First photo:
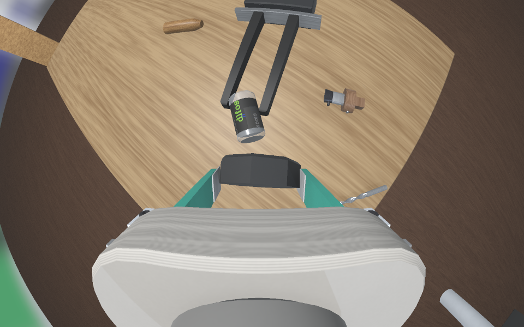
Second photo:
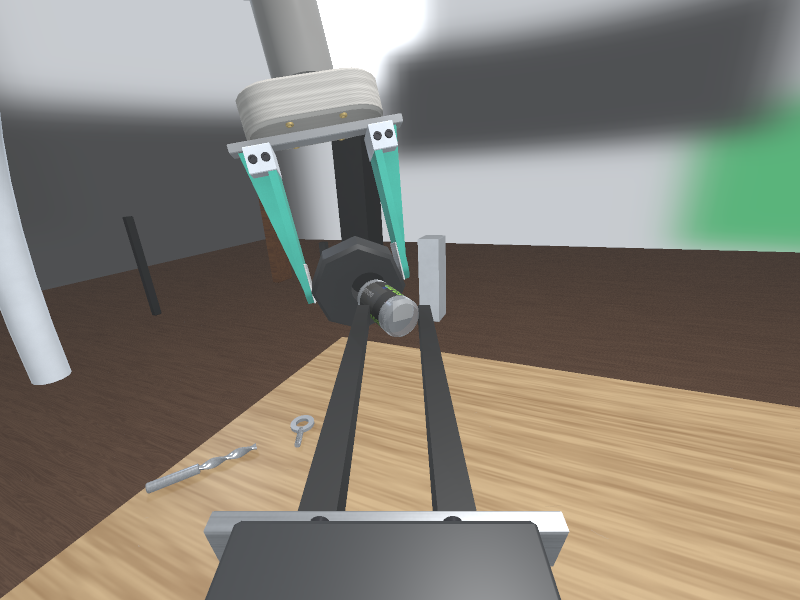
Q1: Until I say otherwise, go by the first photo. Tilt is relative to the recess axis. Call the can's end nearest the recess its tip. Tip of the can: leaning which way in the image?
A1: Right
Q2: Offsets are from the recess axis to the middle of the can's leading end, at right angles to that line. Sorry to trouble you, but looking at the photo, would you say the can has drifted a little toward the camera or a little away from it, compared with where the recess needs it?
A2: toward
